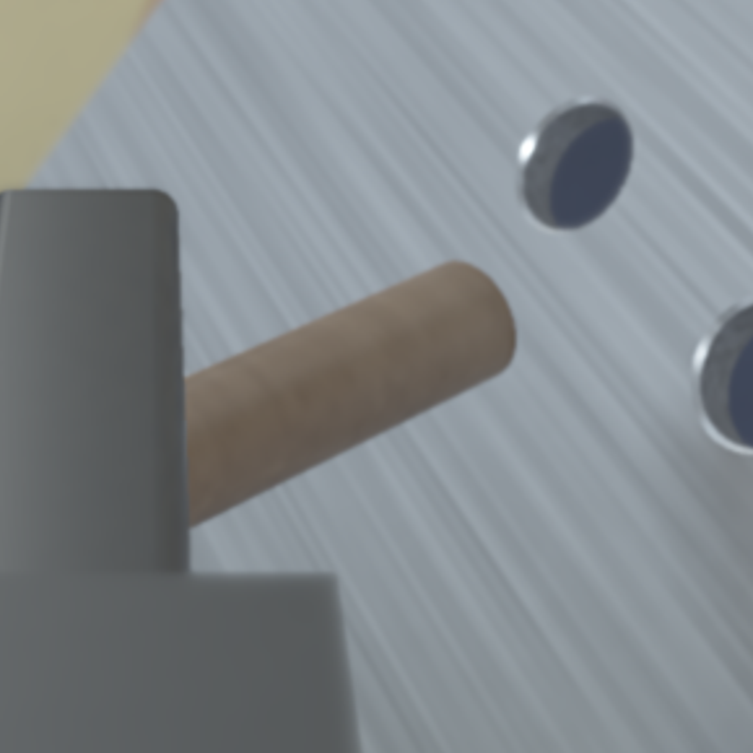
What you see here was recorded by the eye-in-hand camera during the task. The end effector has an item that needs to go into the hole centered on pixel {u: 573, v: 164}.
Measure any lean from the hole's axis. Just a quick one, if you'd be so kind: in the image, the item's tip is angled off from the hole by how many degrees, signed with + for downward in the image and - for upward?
-34°
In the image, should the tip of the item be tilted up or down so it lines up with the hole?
down
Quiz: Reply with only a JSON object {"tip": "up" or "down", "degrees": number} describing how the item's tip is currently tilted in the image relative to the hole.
{"tip": "up", "degrees": 34}
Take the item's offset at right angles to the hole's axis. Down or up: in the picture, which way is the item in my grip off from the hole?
down
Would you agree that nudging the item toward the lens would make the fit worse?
Yes
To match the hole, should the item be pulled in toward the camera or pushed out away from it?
Pushed out
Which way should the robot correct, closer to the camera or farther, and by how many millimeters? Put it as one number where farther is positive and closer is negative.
+11.8 mm
